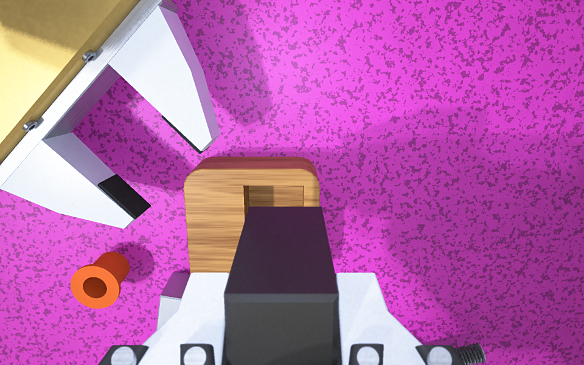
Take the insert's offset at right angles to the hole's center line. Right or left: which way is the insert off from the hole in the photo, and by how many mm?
Right, 4.9 mm
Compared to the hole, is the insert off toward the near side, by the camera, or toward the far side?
Toward the near side, 5.7 mm.
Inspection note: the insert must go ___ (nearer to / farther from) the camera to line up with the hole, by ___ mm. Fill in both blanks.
Farther from, 5.7 mm
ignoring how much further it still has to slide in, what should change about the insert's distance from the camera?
make it farther
